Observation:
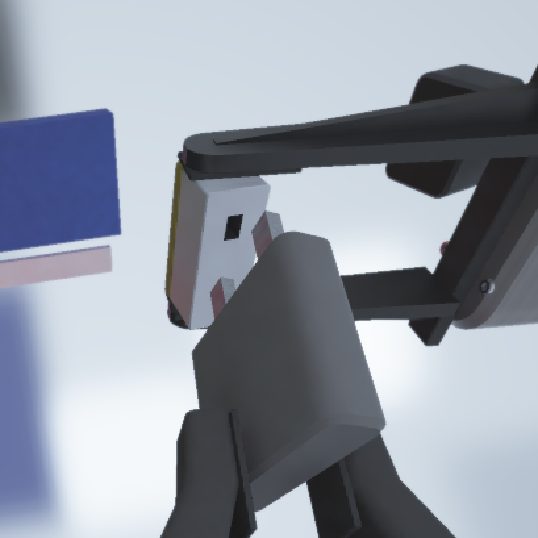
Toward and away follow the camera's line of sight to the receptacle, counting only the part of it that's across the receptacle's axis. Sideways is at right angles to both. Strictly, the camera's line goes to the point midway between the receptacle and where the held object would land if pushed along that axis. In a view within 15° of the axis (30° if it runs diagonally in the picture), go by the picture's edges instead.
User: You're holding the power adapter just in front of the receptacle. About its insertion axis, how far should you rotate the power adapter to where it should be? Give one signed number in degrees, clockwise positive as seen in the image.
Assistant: -15.6°

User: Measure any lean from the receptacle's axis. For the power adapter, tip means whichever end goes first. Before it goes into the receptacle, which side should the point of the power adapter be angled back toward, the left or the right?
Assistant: It should be angled back toward the left.

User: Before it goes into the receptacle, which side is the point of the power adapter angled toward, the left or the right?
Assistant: It's angled toward the right.

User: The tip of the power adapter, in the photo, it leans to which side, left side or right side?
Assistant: right

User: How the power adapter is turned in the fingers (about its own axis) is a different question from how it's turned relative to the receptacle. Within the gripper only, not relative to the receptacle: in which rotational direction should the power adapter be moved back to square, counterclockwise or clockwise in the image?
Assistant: Counterclockwise

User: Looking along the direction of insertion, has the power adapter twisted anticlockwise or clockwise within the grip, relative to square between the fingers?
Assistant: clockwise

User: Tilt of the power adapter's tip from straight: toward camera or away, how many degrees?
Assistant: Toward, 1.5°

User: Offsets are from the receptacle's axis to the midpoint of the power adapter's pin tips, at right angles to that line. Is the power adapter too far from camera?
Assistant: No

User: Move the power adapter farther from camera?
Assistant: Yes

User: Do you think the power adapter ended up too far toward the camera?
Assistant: Yes
